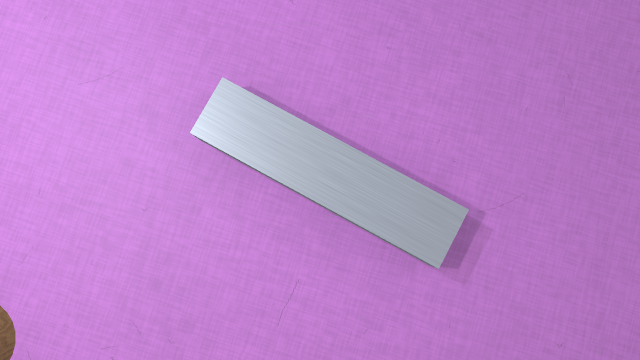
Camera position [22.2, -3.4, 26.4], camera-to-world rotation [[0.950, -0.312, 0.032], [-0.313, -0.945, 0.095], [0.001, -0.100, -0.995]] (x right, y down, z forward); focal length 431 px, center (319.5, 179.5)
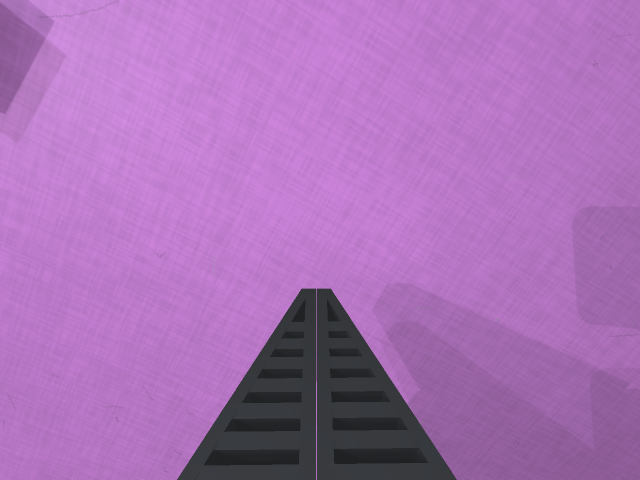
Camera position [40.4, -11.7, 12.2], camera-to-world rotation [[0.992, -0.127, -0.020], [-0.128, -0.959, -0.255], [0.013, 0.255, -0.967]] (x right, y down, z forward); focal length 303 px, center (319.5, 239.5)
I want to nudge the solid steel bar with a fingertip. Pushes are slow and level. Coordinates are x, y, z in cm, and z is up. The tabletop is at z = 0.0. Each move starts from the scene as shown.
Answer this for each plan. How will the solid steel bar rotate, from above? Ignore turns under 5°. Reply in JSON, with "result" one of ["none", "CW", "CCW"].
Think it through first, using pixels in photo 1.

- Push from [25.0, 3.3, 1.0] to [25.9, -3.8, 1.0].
Center of mass: [327, 173]
Path: [329, 103] to [381, 209]
Looking along the push, its line passes 1.9 cm left of the center of mass.
Pushing on the left turns it clockwise.
Answer: {"result": "CW"}

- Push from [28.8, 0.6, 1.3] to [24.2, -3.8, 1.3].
Center of mass: [327, 173]
Path: [404, 125] to [354, 219]
Looking along the push, its line passes 2.7 cm left of the center of mass.
Pushing on the left turns it clockwise.
Answer: {"result": "CW"}
